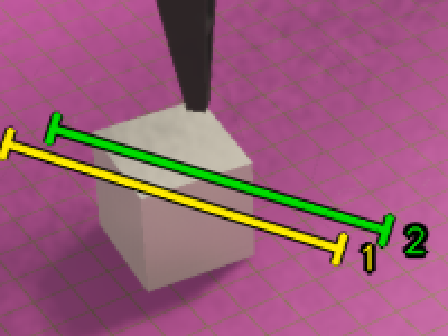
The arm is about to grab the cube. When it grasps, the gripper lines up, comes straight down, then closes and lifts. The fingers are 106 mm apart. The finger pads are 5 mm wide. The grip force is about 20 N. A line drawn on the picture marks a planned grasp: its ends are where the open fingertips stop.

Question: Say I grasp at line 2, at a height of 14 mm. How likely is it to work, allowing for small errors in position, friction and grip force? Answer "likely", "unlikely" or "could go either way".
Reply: unlikely
